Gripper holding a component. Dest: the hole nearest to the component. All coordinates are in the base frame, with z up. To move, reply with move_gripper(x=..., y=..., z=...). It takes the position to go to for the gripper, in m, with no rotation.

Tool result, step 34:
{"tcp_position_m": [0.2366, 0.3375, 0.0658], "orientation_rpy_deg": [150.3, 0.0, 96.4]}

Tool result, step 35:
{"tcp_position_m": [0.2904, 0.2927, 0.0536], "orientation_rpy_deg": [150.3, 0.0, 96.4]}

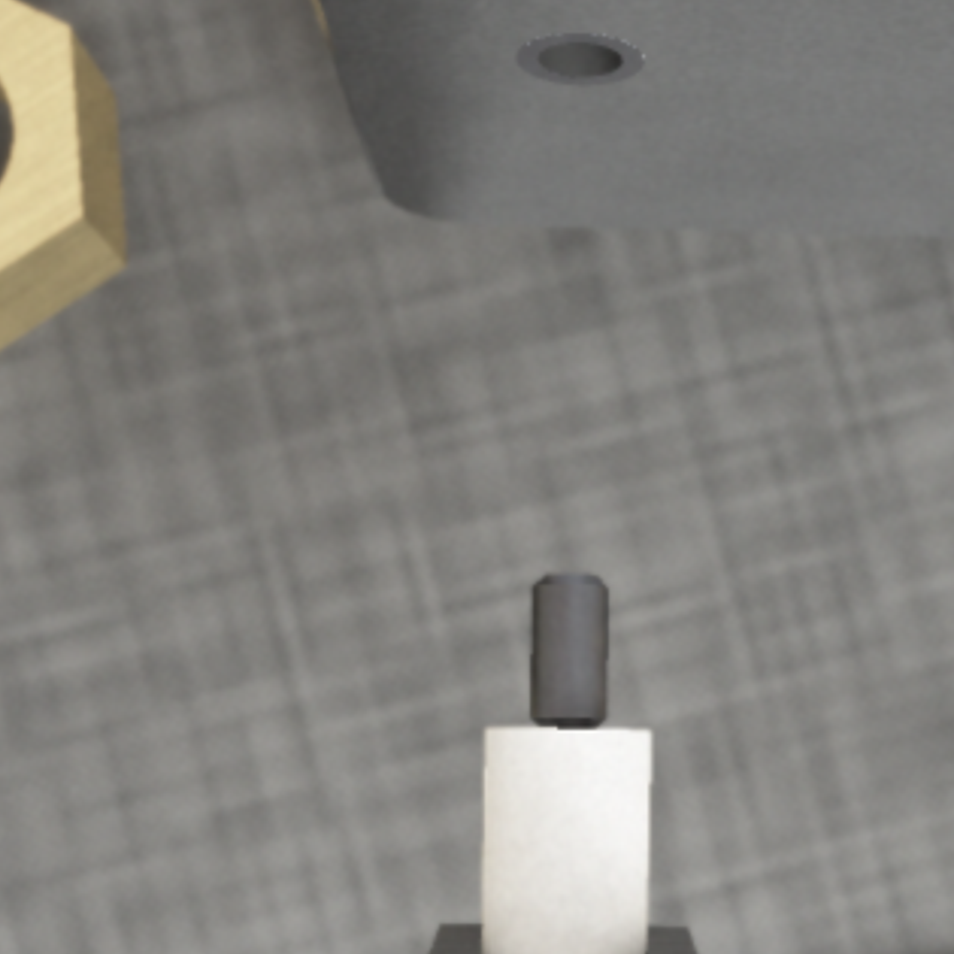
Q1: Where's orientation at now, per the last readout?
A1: [150.3, 0.0, 96.4]
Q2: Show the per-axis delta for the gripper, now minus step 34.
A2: [0.0538, -0.0448, -0.0122]
